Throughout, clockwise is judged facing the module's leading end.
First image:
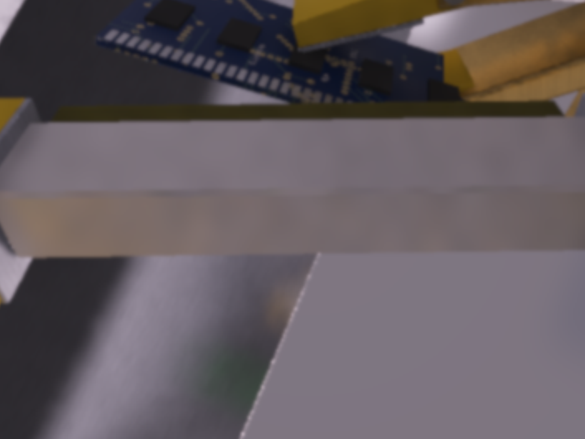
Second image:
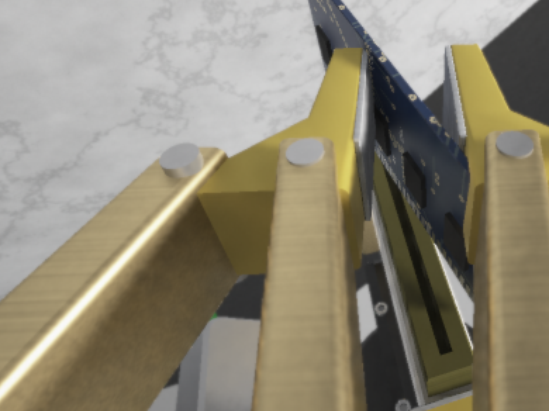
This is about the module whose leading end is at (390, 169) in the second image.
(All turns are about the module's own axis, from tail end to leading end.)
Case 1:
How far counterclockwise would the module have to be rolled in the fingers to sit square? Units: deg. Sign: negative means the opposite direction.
28
